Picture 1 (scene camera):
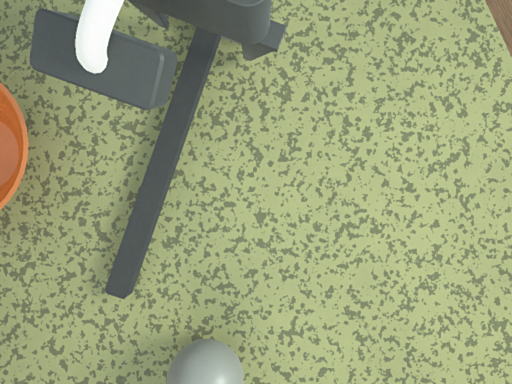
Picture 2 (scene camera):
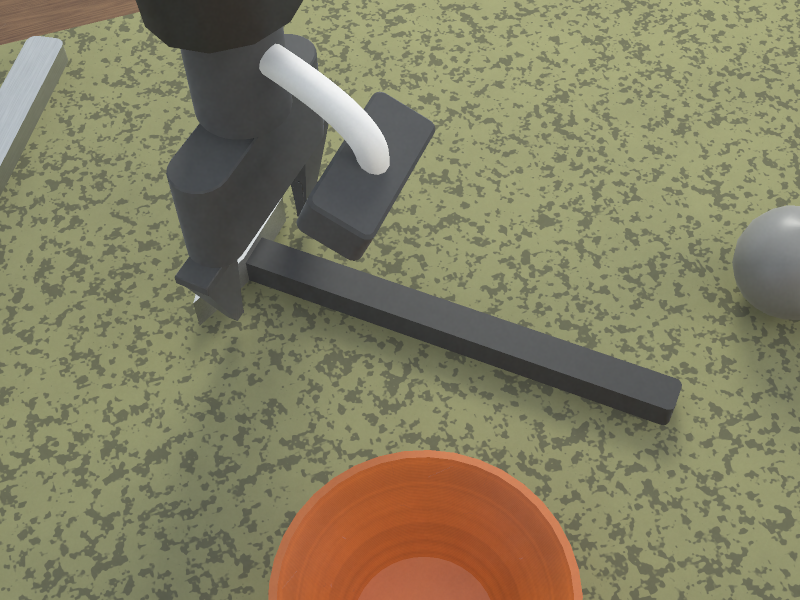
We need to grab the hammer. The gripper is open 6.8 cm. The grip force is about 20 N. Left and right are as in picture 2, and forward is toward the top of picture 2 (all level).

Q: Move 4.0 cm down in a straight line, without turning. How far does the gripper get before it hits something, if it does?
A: About 0.9 cm
